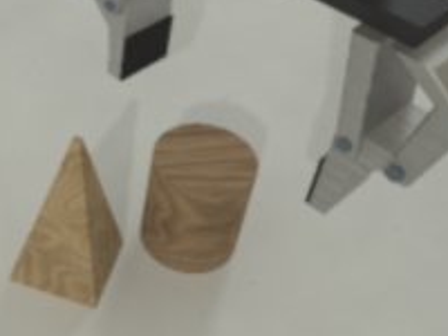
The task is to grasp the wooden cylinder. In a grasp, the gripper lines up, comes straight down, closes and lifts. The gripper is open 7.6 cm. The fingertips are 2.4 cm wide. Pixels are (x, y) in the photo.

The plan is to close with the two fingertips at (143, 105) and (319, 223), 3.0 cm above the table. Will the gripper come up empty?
No
